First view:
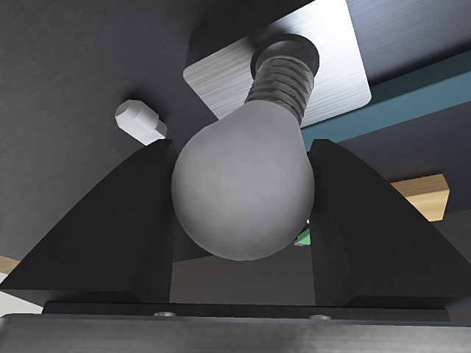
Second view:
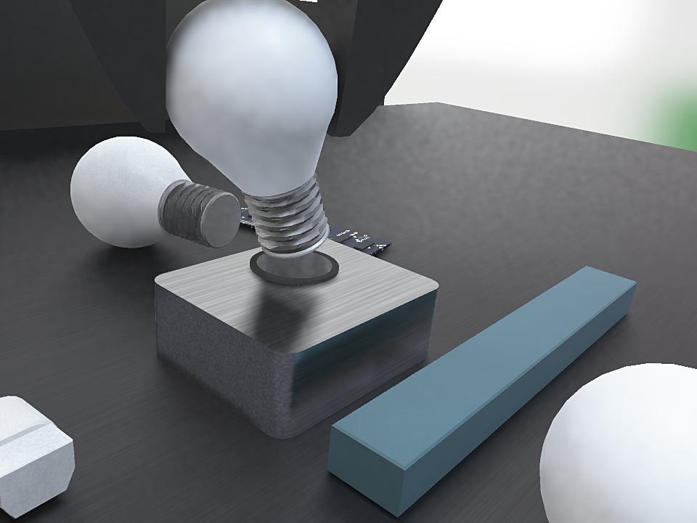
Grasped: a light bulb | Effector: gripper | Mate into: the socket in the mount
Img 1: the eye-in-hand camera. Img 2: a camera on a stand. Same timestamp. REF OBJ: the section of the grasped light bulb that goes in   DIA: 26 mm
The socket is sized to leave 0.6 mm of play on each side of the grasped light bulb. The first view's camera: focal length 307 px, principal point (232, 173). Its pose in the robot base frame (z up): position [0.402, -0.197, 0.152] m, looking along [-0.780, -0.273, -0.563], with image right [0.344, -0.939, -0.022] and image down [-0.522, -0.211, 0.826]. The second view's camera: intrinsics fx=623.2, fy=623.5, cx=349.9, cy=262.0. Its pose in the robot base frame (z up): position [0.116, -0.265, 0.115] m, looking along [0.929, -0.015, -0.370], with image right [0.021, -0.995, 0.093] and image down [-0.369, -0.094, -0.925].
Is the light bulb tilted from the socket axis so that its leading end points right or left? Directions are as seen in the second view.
right

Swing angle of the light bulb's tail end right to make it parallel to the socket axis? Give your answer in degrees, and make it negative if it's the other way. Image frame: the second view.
16

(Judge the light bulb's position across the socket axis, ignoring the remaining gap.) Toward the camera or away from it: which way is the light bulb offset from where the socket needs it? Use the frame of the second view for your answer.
Away

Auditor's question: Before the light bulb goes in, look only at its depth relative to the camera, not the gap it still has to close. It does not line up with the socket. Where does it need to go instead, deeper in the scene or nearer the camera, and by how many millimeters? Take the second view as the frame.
Nearer the camera, 2 mm

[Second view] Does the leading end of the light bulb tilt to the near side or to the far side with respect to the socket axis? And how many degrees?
14° to the far side

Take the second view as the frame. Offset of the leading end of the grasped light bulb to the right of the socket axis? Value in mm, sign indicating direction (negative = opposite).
0
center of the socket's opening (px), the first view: (284, 67)
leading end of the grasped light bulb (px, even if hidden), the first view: (286, 76)
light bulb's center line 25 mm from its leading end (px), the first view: (269, 120)
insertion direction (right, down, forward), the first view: [0.02, -0.83, 0.56]
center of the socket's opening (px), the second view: (294, 263)
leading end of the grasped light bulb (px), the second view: (295, 238)
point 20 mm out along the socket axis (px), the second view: (298, 210)
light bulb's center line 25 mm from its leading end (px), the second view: (277, 178)
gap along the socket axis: 9 mm
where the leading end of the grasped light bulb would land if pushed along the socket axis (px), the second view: (293, 261)
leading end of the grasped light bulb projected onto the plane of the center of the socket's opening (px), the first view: (285, 64)
